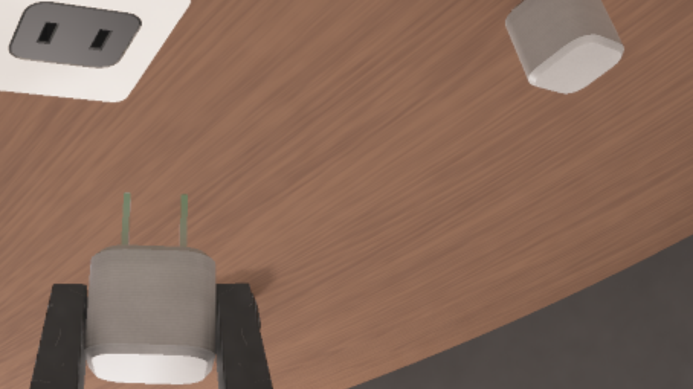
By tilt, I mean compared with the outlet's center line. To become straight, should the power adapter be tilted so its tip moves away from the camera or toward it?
It should be tilted so its tip moves toward the camera.
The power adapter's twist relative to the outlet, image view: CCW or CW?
CCW
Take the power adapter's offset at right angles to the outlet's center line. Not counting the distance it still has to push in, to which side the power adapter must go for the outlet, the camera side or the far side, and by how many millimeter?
To the camera side, 18.4 mm.
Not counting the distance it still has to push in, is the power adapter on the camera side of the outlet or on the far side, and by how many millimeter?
On the far side, 18.4 mm.
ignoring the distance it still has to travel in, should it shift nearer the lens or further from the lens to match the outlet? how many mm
nearer the lens, 18.4 mm
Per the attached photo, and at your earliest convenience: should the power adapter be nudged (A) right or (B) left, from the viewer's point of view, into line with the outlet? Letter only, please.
B
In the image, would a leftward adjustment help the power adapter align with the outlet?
Yes
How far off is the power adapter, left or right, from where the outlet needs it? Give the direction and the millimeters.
13.9 mm right
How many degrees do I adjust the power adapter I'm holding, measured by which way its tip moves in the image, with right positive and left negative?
-9.0°
